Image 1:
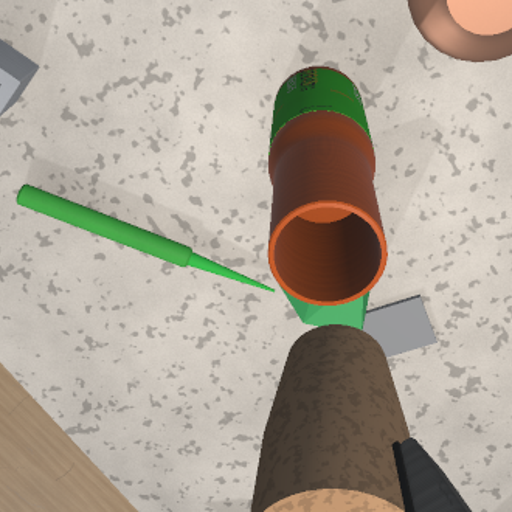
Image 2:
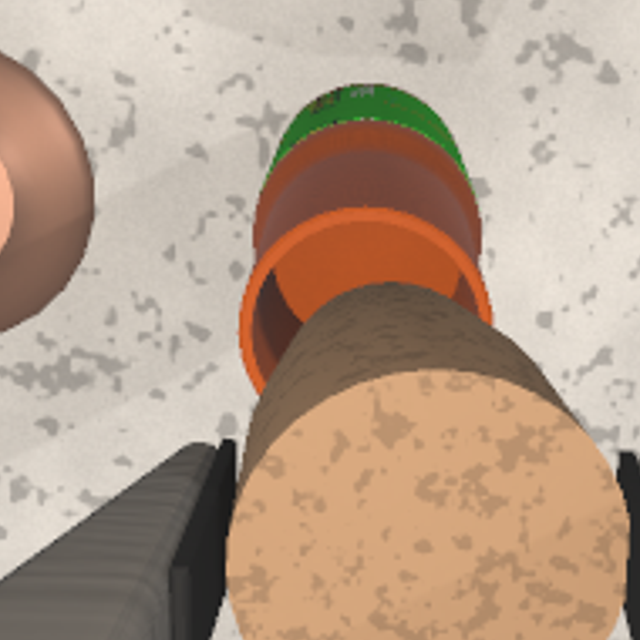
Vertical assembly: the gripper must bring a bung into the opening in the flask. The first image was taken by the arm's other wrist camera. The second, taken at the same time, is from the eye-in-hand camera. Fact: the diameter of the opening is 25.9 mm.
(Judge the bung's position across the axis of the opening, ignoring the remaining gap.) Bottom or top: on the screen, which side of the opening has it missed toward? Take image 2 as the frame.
top

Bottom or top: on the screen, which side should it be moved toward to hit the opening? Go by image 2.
bottom

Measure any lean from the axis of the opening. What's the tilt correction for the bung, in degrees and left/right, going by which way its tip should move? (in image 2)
3° right

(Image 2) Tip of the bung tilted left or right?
Left

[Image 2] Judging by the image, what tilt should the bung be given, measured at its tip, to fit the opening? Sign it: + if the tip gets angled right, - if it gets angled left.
3°

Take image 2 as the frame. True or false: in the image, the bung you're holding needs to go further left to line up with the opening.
True
